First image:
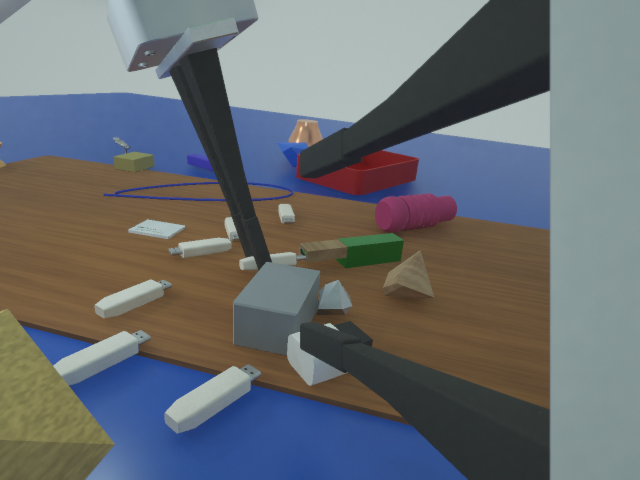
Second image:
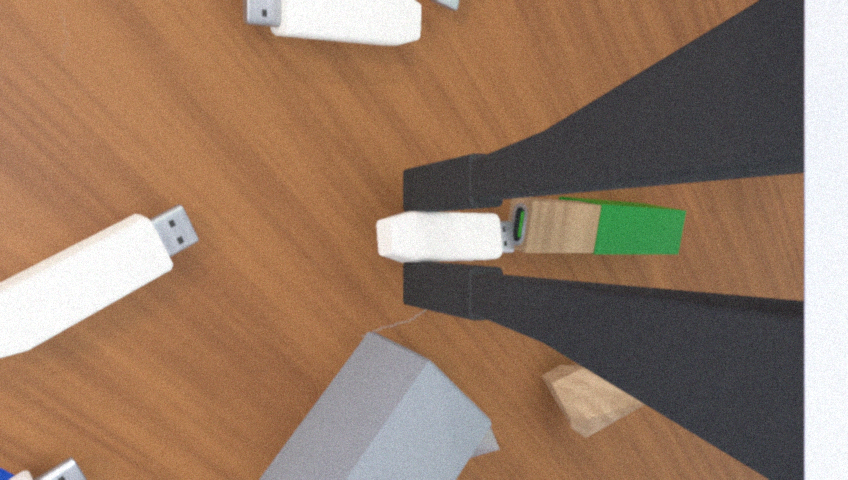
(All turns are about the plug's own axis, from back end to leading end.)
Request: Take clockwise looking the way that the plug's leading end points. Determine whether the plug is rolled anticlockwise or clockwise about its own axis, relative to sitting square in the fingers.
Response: anticlockwise
